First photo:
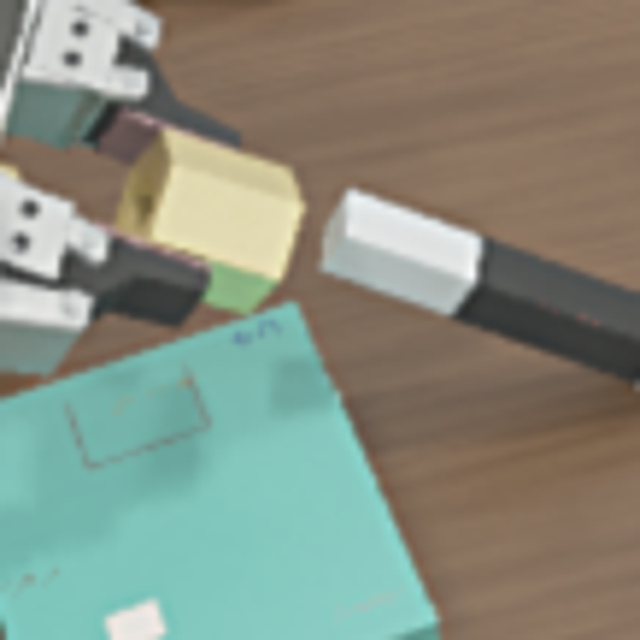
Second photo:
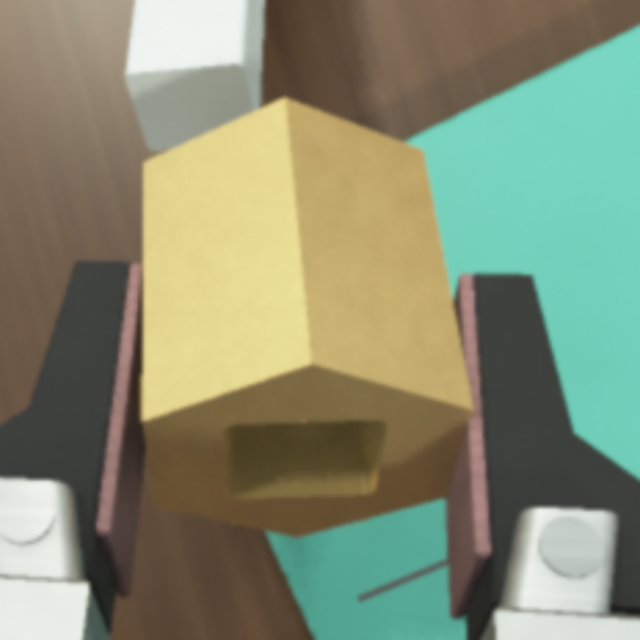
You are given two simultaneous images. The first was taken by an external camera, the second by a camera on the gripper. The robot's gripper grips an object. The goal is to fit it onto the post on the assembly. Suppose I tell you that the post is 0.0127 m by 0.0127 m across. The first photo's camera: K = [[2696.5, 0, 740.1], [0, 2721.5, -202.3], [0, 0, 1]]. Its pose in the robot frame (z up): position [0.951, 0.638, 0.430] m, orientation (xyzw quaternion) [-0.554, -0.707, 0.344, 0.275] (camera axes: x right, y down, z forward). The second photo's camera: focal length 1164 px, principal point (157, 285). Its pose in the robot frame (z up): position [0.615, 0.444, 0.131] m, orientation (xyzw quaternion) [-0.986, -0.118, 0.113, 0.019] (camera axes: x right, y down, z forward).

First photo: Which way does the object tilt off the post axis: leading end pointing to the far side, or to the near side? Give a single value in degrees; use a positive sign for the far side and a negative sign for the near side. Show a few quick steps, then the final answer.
If it were straight, the object would be seen about 76° from end-on
It's seen about 70° from end-on
Its back end leans 76 - 70 = 6° to the near side, so its leading end points to the far side
=> 6
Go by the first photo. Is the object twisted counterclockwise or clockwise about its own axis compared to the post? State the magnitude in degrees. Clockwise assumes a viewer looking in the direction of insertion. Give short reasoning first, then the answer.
Across its leading end, its midline runs from (264, 297) to (274, 188)
Matched to the post, that would run from (269, 292) to (270, 193)
So it's rolled about 8° clockwise
=> clockwise, 8 deg
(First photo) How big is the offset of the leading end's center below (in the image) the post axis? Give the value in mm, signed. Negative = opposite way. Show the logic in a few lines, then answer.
Leading end at (269, 242), post at (335, 230)
Gap along the axis ≈ 14.3 mm
Pushed straight on, it lands at (332, 264)
Its miss has a component of 33.2 px toward the bottom of the picture
Scale that way ≈ 4.9 px/mm
Offset = 33.2 / 4.9 = 6.8 mm
=> 6.8
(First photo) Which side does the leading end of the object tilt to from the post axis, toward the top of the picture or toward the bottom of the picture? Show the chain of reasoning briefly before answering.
Leading end at (269, 242)
20 mm back along its center line: (180, 214)
If it were straight, that would be at (179, 210)
The difference has a component of 3.5 px toward the bottom of the picture
At about 5.06 px/mm, that's 3.5 / 5.06 = 0.7 mm
Its back end leans asin(0.7 / 20) = 2° that way, so its leading end points toward the top of the picture
=> up
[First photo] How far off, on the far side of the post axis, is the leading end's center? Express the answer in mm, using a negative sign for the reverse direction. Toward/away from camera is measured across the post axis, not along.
-7.1
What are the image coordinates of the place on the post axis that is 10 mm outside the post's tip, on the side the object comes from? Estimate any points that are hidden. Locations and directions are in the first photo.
(292, 214)
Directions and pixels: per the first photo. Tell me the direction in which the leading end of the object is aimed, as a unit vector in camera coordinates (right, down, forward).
[0.83, 0.35, 0.44]
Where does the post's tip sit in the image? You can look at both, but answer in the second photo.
(193, 109)
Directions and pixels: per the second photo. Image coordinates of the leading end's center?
(280, 206)
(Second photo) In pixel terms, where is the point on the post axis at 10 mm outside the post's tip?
(187, 181)
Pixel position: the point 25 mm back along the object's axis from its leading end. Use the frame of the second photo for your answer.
(300, 423)
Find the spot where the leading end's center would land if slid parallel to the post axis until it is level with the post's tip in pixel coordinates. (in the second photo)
(283, 100)
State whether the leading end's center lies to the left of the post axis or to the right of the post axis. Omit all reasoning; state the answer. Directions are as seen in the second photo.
right
